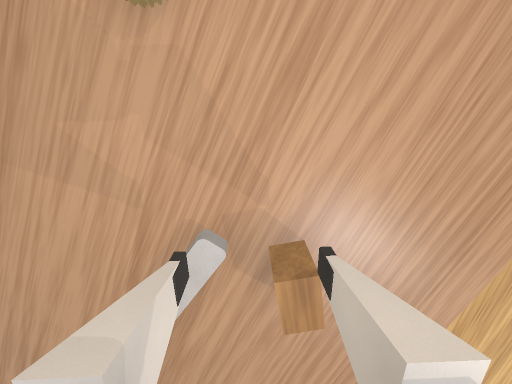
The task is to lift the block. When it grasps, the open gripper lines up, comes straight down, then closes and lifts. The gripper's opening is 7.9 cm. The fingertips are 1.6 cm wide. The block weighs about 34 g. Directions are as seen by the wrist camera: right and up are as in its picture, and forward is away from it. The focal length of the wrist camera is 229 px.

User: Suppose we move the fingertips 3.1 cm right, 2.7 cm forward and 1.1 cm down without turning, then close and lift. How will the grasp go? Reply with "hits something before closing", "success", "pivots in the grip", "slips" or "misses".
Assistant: success

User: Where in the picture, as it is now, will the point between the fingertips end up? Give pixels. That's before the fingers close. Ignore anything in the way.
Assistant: (296, 265)

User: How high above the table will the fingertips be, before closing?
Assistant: 2.1 cm

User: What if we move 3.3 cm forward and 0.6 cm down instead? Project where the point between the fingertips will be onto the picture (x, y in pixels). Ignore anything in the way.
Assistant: (253, 257)

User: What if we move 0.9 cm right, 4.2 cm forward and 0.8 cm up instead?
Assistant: (265, 235)

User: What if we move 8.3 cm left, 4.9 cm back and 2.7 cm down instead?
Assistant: (39, 368)
